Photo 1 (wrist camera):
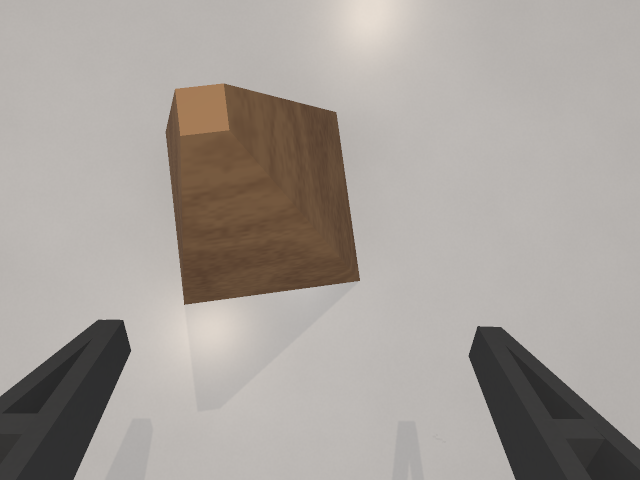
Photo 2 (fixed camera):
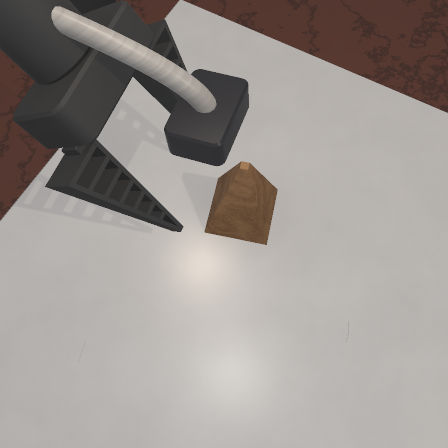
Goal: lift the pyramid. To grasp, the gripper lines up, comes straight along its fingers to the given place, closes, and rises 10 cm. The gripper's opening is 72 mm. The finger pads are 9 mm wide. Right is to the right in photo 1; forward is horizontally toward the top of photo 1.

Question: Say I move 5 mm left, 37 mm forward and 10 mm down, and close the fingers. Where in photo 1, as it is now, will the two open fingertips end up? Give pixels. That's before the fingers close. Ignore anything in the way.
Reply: (128, 169) and (428, 178)

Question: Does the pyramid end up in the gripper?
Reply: Yes

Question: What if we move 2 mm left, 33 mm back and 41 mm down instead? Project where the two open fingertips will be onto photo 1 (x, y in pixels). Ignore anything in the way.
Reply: (174, 428) and (415, 431)
